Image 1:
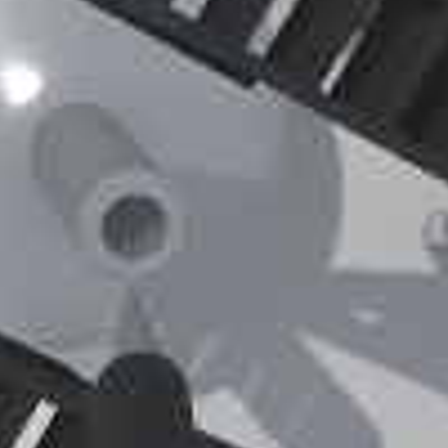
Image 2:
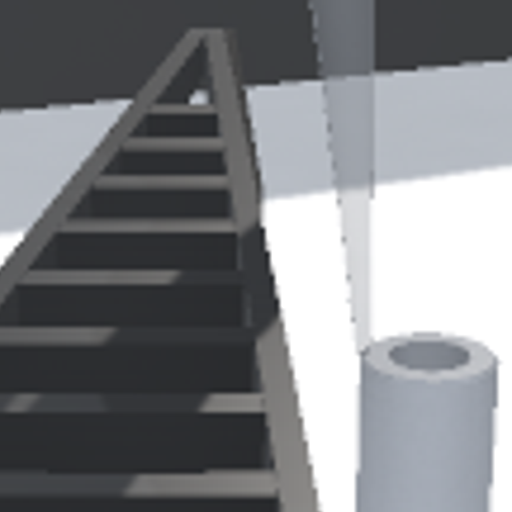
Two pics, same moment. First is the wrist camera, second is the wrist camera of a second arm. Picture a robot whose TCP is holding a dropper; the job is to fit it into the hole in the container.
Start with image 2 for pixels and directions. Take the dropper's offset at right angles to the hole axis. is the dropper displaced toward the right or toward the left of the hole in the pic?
toward the left

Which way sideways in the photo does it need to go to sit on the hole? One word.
right

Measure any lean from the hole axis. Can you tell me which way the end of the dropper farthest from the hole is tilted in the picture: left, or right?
Left

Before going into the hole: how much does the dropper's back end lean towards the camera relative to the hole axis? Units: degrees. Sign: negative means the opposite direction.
-8

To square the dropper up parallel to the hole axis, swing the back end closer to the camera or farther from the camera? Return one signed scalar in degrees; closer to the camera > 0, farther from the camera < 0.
8

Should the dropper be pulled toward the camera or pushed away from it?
pushed

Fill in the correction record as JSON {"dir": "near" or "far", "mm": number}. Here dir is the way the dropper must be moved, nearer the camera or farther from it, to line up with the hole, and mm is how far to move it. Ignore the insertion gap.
{"dir": "far", "mm": 3.9}

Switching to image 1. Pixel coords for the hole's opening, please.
[134, 226]

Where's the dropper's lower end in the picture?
[130, 294]

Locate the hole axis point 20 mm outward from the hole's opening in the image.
[171, 275]

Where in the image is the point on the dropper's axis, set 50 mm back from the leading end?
[144, 434]

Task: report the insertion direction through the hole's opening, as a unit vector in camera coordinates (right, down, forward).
[-0.02, -0.37, 0.93]

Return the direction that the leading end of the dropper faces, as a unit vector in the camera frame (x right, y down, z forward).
[0.13, -0.34, 0.93]

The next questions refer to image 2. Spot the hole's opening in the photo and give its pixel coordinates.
[429, 355]

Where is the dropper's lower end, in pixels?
[363, 351]

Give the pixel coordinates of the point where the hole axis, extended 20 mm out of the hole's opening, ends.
[436, 128]

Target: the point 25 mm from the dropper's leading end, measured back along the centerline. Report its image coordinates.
[345, 50]

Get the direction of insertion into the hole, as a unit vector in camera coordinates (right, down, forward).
[0.02, 0.98, 0.19]

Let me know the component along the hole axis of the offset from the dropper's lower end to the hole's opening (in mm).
1.8 mm

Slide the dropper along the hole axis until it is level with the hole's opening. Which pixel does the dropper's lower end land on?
[362, 371]

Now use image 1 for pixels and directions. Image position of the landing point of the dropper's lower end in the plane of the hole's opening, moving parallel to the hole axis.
[127, 289]
